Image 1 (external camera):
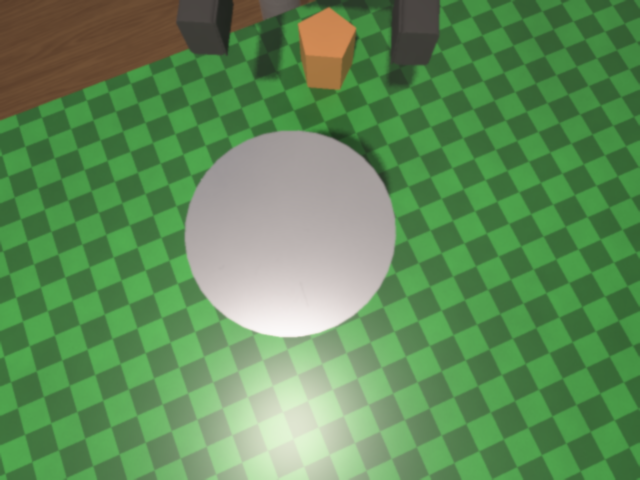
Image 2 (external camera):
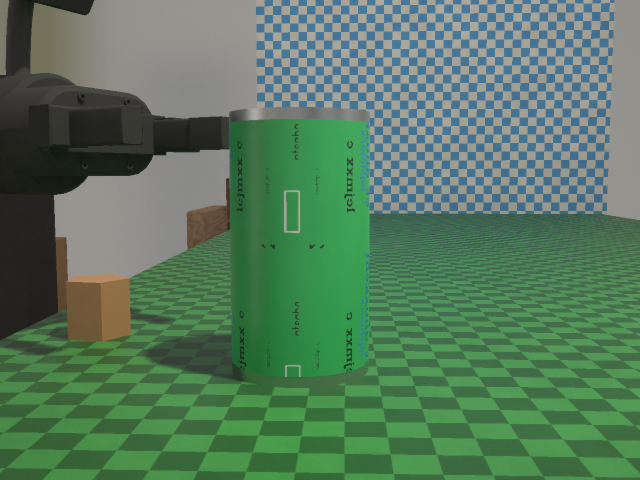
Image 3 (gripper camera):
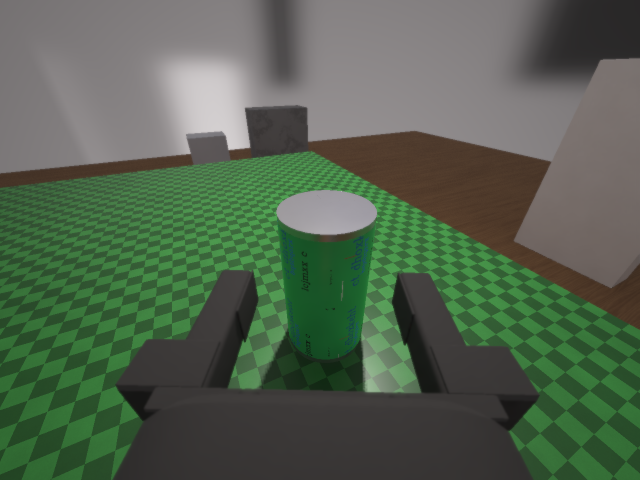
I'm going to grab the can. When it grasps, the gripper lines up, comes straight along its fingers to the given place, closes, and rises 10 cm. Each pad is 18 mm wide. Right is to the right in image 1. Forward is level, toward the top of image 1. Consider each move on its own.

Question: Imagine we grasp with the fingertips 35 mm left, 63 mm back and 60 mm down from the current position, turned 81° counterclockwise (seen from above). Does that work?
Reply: No

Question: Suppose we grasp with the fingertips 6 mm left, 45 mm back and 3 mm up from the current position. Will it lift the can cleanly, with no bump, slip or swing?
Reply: No

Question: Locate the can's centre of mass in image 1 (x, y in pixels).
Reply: (301, 257)

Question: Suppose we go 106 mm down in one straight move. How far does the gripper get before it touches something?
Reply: About 60 mm

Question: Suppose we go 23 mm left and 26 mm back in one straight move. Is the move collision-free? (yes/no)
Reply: yes
